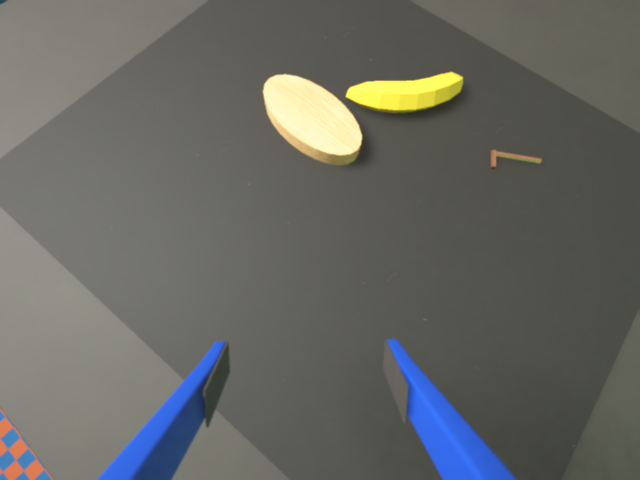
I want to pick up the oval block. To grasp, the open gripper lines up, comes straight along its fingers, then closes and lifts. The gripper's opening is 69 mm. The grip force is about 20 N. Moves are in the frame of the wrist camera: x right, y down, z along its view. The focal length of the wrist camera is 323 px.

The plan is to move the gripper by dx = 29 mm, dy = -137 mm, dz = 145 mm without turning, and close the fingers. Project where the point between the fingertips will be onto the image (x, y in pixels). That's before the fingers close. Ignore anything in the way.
(345, 145)

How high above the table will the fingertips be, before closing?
18 mm

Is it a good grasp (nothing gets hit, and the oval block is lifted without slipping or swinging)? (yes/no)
no
